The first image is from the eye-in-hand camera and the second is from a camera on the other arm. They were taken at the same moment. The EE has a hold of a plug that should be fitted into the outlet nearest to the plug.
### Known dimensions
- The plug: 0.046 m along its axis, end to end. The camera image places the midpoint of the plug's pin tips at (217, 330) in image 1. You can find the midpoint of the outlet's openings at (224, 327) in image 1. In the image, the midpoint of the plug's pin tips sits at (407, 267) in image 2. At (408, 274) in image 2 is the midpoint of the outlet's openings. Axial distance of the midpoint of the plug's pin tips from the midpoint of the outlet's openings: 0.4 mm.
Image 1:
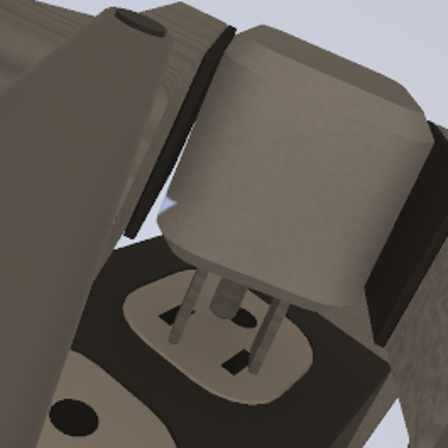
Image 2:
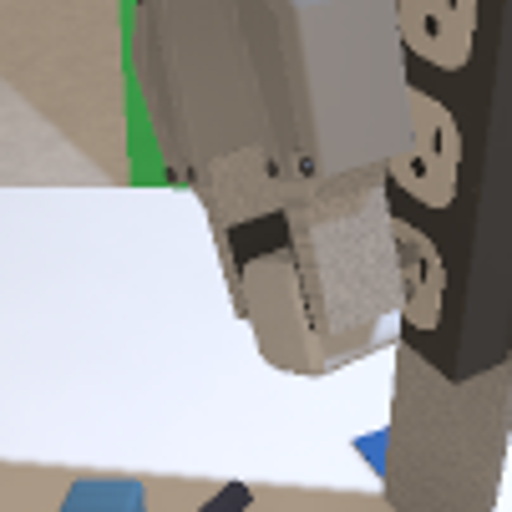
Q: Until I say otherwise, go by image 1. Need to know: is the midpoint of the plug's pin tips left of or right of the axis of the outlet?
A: left

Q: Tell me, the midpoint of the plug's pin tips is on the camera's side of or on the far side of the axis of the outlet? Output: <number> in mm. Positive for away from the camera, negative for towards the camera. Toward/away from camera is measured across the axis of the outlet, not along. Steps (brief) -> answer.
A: Image 1: tip at (217, 330), outlet at (224, 327)
Image 2: tip at (407, 267), outlet at (408, 274)
Let g be the gap along the axis, d the offset away from image 1's camera, and s the offset to the right in image 1
s ≈ -0.7 mm
In image 1 it looks -0.9 mm out along the axis: 0.87 g + 0.5 d = -0.9
In image 2 it looks -2.0 mm across the axis (down is positive): 0.92 d - 0.4 s = -2.0
Solving: g = 0.4 mm, d = -2.5 mm
So: -2.5

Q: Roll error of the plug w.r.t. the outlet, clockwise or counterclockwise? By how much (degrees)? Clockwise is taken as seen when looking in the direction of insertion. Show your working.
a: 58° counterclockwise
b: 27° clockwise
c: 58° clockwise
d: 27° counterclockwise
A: Across its tip, its midline runs from (176, 315) to (259, 346)
Matched to the outlet, that would run from (183, 306) to (253, 355)
So it's rolled about 27° counterclockwise
So: d

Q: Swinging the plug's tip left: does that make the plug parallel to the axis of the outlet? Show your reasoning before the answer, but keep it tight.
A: Tip at (217, 330)
30 mm back along its center line: (292, 164)
If it were straight, that would be at (299, 168)
The difference has a component of 8.6 px left
At about 6.66 px/mm, that's 8.6 / 6.66 = 1.3 mm
Its back end leans asin(1.3 / 30) = 2° that way, so its tip points right
So: yes
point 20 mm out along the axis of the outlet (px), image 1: (276, 223)
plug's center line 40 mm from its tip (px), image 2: (293, 314)
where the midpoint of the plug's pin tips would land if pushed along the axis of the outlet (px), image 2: (408, 266)
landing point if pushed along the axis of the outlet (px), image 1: (216, 332)

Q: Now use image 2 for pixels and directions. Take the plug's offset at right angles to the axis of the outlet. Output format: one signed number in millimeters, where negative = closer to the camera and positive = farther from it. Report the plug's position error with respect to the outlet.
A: -1.6

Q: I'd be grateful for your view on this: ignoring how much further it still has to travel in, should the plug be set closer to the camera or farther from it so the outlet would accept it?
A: farther

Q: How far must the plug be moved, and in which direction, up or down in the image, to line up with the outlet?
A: 2.0 mm down

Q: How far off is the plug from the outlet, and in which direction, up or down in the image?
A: 2.0 mm up
